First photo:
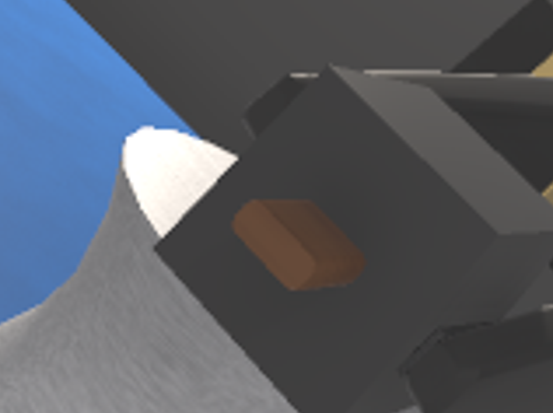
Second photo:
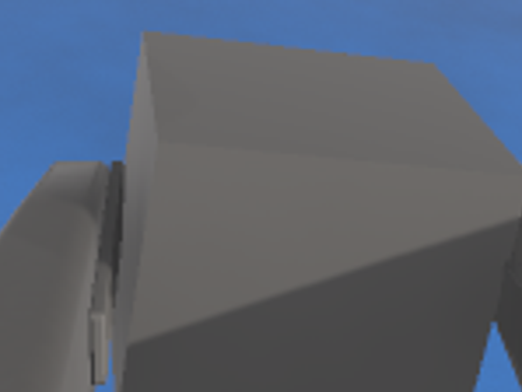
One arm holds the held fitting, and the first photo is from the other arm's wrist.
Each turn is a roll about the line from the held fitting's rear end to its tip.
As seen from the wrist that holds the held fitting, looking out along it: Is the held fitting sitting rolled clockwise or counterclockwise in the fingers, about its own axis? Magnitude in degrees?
Clockwise, 8 degrees
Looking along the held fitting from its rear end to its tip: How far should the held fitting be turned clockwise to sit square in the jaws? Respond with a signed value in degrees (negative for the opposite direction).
-8
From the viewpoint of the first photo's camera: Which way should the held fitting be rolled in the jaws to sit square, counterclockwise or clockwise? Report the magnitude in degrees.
Clockwise, 8 degrees
